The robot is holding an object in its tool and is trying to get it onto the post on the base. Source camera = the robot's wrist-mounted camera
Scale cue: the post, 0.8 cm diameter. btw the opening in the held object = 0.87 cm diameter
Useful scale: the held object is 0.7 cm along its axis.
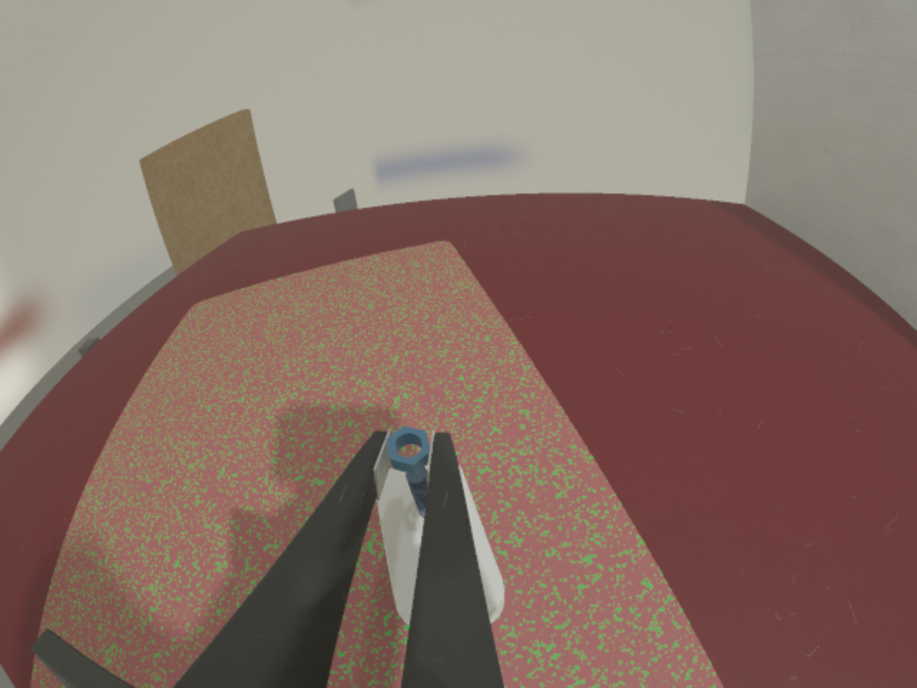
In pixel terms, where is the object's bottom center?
(410, 455)
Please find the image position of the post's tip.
(416, 473)
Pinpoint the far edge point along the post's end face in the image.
(413, 465)
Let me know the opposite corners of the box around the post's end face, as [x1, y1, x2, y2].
[405, 464, 427, 482]
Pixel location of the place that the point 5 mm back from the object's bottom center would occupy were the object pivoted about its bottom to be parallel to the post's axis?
(407, 445)
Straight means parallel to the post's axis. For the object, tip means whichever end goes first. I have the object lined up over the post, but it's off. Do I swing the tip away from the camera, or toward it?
Toward the camera.
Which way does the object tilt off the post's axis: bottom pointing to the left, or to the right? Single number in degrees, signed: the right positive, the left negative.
-3
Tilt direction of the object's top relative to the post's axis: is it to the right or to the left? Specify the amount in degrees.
3° right
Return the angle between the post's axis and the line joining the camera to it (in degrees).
38
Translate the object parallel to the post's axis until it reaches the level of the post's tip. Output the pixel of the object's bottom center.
(416, 473)
